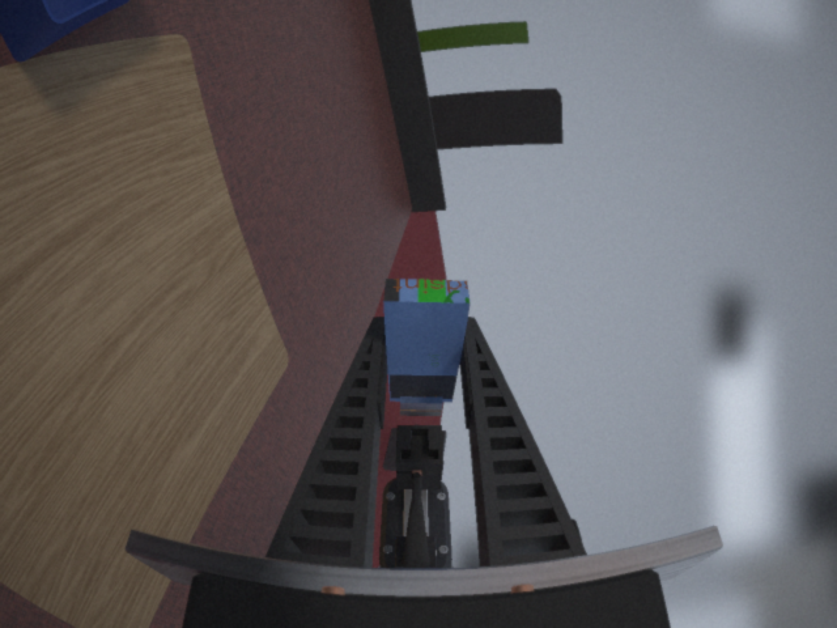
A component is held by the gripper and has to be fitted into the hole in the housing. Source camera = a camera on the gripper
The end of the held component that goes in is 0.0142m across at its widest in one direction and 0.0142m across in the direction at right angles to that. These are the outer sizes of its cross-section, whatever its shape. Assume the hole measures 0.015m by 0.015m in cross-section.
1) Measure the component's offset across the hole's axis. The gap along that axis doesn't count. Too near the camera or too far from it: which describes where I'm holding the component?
Too far from it.
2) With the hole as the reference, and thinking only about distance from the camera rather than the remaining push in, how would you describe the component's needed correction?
Closer to the camera
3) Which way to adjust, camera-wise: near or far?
Near.
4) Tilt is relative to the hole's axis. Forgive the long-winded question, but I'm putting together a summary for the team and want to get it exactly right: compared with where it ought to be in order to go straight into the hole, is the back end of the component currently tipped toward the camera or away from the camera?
Toward
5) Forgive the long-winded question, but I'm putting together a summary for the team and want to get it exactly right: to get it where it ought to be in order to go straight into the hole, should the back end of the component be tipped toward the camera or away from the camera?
Away
